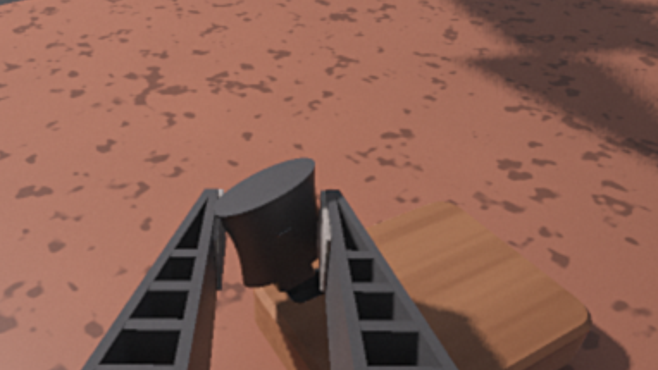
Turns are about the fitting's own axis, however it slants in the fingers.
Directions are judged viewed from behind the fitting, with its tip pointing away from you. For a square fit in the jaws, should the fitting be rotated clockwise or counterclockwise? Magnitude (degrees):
clockwise, 28°
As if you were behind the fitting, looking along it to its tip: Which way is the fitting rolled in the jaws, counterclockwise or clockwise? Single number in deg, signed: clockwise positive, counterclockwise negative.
-28
